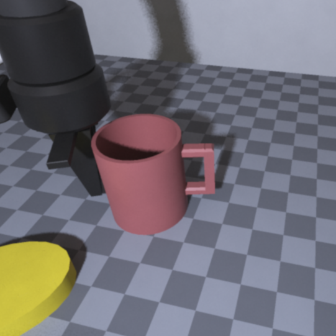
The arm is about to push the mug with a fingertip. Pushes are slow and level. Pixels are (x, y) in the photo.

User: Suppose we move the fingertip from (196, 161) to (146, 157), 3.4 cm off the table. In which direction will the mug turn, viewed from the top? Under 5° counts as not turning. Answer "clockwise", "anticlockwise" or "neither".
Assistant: anticlockwise
